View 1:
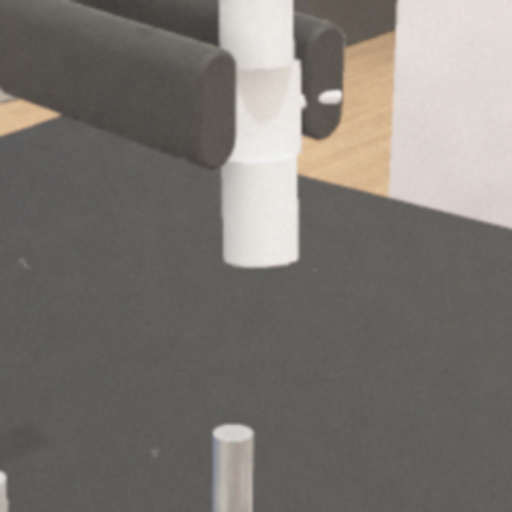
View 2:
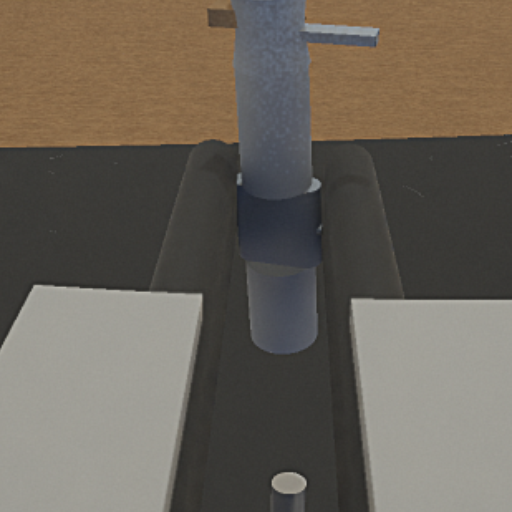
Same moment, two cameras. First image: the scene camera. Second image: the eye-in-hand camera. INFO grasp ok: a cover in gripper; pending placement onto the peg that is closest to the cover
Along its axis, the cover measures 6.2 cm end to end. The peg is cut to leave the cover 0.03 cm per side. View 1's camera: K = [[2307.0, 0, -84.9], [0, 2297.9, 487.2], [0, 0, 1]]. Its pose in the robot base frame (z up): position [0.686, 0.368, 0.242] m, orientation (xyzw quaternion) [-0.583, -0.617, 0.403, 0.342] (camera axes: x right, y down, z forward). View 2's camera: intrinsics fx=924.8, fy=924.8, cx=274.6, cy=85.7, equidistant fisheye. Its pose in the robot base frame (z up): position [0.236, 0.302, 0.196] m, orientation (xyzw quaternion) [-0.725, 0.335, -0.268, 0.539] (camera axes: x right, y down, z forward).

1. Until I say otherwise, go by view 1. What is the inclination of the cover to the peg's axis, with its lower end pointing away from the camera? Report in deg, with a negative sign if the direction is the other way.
-8
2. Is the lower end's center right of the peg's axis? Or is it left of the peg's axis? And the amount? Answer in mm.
Right, 3.9 mm
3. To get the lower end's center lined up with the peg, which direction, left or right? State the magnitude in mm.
Left, 3.9 mm
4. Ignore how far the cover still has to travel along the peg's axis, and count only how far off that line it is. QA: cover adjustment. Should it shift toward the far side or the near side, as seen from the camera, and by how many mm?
Far side, 1.6 mm
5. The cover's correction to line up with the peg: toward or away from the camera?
Away
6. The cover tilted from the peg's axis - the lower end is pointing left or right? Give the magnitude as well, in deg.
Right, 2 degrees
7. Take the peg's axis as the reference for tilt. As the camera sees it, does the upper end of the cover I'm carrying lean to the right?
No
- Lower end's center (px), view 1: (261, 259)
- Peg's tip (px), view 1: (233, 433)
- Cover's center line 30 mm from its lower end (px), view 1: (256, 66)
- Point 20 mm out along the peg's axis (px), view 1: (234, 319)
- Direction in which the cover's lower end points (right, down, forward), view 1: [0.07, 0.95, 0.30]
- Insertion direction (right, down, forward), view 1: [0.05, 0.90, 0.44]
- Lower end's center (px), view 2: (284, 334)
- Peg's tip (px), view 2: (289, 483)
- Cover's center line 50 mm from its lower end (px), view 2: (271, 64)
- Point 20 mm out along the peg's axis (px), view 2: (293, 397)
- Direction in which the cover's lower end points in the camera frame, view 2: [0.04, 0.92, 0.40]
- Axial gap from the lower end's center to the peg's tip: 30.7 mm
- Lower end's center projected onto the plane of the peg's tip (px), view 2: (279, 470)
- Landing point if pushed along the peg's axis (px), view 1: (257, 437)
